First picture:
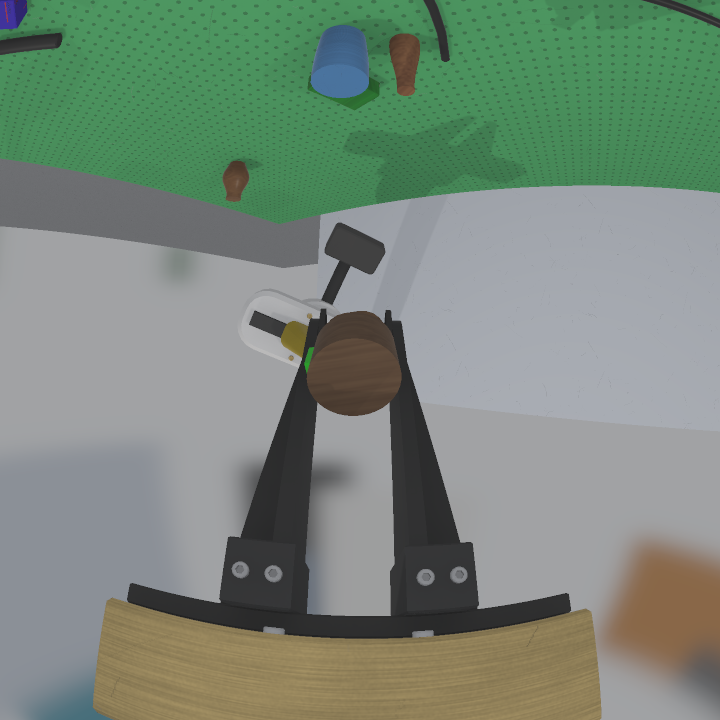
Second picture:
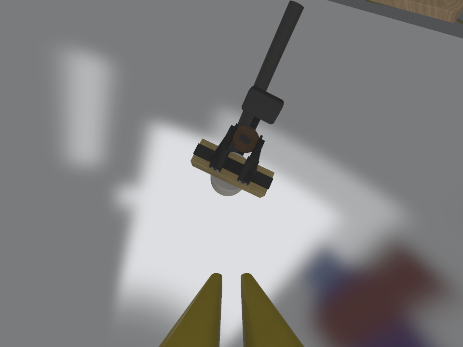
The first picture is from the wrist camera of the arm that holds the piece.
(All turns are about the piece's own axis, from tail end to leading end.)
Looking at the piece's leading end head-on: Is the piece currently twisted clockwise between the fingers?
Yes
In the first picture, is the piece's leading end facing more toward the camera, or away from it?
Away
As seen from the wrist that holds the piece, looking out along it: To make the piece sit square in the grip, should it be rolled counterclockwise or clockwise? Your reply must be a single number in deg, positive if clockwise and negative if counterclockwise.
11
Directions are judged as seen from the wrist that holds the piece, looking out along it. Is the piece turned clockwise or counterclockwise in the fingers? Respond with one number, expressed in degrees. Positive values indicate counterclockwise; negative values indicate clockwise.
11
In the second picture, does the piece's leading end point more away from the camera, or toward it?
Toward
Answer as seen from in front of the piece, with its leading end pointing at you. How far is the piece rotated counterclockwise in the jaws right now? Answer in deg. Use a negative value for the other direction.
-11
